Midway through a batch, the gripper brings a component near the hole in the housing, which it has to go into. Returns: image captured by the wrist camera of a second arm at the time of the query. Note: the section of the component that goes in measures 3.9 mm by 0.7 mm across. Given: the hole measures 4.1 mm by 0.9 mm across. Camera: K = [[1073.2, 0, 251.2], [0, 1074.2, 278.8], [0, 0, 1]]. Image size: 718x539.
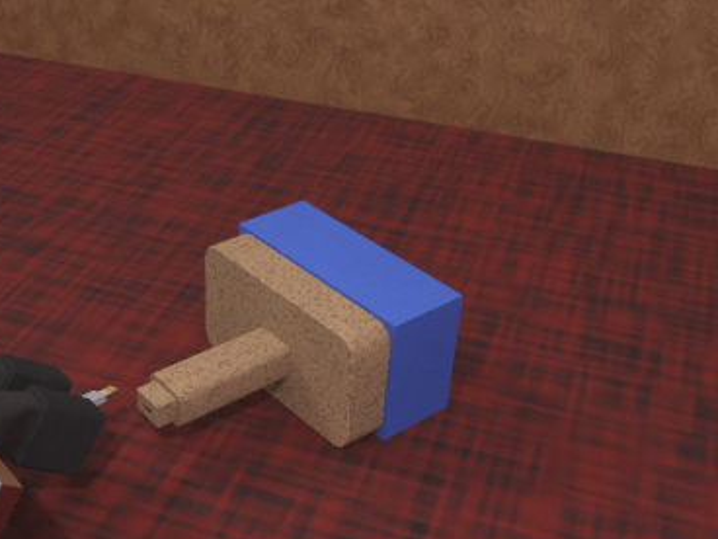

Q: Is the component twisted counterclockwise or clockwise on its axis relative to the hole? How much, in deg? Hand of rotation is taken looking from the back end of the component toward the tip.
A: Hard to tell from this view: probably between 5.0 deg counterclockwise and 67.0 deg counterclockwise. I'd look again from closer, or from another side.
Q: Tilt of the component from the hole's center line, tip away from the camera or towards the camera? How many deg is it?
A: Hard to tell from this view: somewhere between 12.0 deg towards and 22.0 deg away. I'd look again from closer, or from another side.
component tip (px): [114, 388]
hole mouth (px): [147, 408]
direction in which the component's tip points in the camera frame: [0.73, -0.36, 0.58]
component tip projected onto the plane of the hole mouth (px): [130, 381]
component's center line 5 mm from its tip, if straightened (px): [98, 395]
